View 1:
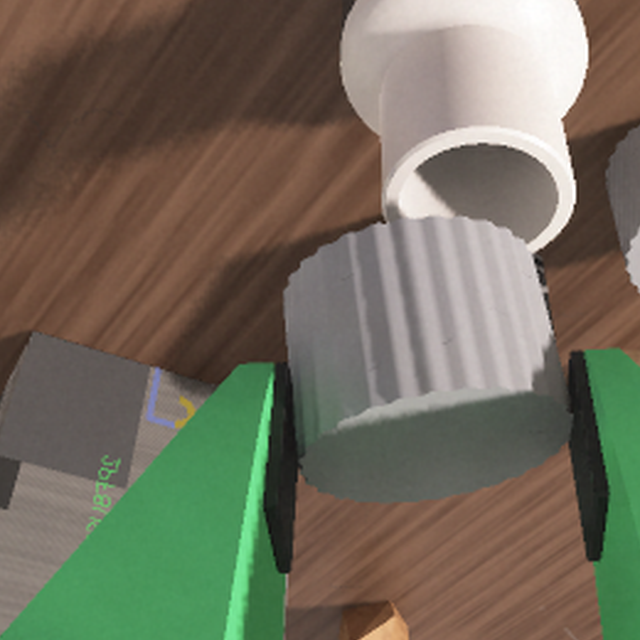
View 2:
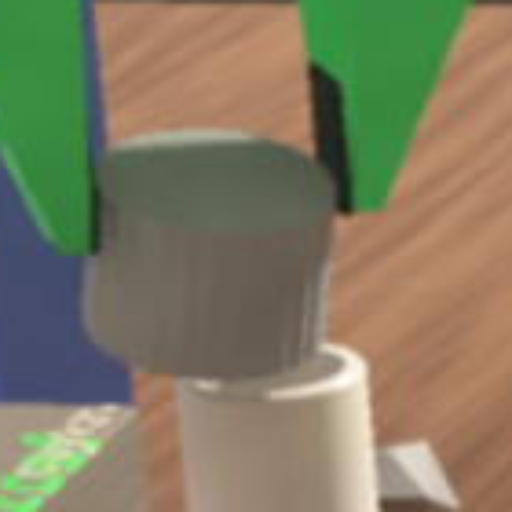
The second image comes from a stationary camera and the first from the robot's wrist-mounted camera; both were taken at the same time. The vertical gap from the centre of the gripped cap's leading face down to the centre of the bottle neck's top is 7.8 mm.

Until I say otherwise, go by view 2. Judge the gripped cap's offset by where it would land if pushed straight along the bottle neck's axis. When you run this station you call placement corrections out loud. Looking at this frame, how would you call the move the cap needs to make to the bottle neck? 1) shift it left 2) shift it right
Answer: 2

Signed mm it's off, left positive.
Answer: 7.2 mm

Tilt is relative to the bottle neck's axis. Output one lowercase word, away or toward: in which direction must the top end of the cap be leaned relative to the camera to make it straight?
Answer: away

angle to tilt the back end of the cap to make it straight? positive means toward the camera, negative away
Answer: -11°

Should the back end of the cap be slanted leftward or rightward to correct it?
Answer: It should be slanted leftward.

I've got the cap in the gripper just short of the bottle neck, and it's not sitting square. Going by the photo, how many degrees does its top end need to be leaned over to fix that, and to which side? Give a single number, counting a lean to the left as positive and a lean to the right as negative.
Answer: 9°

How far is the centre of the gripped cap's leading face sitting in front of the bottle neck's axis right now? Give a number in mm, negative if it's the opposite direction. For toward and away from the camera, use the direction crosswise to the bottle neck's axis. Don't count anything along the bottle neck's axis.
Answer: 6.2

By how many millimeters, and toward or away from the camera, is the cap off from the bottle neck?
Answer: 6.2 mm toward the camera.
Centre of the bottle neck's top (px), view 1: [478, 203]
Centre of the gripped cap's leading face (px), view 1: [409, 286]
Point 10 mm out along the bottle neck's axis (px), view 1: [485, 269]
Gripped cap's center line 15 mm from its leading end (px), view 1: [432, 415]
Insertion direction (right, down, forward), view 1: [-0.01, -0.61, 0.79]
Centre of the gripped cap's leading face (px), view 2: [202, 326]
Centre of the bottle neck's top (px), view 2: [269, 369]
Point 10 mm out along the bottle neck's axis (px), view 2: [261, 288]
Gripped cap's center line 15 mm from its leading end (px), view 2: [212, 209]
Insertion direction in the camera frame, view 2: [0.11, 0.96, 0.24]
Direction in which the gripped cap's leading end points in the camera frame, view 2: [-0.05, 0.90, 0.43]
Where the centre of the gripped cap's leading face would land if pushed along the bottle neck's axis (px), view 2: [209, 390]
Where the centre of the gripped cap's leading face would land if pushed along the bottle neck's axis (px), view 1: [407, 235]
